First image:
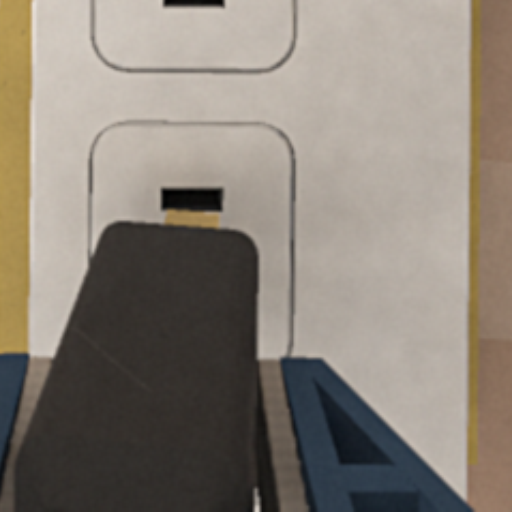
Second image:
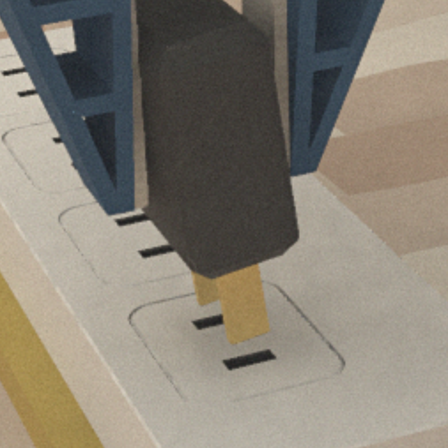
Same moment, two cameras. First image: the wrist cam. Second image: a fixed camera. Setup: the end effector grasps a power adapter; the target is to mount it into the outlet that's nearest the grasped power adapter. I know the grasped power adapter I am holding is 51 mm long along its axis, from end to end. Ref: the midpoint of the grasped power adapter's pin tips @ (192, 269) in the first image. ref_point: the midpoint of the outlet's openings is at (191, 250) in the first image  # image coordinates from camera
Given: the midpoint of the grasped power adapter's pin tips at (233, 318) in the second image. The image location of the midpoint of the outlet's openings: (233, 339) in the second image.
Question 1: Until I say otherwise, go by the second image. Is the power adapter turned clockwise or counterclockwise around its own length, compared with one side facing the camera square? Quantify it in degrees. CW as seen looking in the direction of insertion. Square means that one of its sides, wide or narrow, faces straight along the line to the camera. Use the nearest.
Counterclockwise, 16.5°
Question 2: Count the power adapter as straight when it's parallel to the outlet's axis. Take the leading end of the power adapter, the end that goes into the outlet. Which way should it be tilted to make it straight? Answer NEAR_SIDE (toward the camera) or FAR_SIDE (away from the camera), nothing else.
NEAR_SIDE
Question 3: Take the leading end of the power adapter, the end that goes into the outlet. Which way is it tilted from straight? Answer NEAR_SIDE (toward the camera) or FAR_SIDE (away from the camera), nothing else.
FAR_SIDE
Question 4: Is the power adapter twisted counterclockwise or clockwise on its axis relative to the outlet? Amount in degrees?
Clockwise, 0.2°
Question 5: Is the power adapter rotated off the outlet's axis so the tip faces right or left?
Right
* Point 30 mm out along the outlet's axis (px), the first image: (201, 422)
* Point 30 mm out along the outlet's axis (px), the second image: (226, 163)
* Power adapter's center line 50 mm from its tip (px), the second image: (177, 16)
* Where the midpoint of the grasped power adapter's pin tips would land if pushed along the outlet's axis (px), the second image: (233, 340)
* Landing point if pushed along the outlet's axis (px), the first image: (191, 251)
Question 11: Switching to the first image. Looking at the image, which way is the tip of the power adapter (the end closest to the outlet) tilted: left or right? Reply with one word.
right
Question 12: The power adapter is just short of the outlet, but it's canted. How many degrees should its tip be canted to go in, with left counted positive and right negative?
+7.2°
